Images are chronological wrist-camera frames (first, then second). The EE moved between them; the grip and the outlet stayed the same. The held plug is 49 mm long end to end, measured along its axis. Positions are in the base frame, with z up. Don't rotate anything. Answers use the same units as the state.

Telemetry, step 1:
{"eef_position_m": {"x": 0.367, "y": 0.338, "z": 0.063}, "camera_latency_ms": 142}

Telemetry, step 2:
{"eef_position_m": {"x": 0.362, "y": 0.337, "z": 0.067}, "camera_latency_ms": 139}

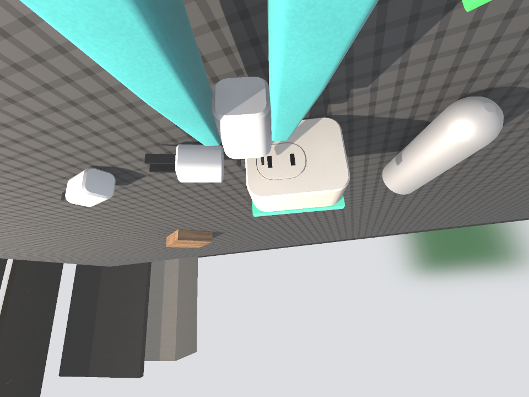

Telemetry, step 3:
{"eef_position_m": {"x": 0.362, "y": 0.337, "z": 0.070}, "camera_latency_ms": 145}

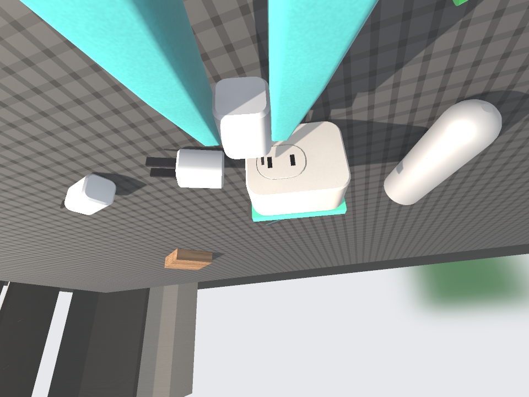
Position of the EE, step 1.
{"x": 0.367, "y": 0.338, "z": 0.063}
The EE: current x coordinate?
0.362 m
